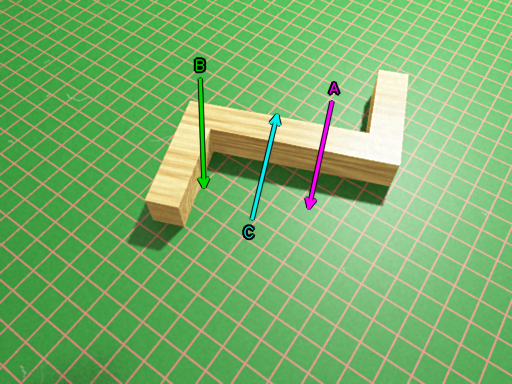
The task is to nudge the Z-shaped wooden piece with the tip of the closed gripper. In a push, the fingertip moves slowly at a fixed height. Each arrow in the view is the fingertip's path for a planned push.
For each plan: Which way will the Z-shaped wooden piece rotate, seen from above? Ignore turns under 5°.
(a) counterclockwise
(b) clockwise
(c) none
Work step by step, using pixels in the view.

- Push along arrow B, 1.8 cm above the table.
Center of mass: (288, 142)
Path: (200, 79) to (203, 186)
Looking along the push, its line passes 5.3 cm right of the center of mass.
Pushing on the right turns it counterclockwise.
Answer: a
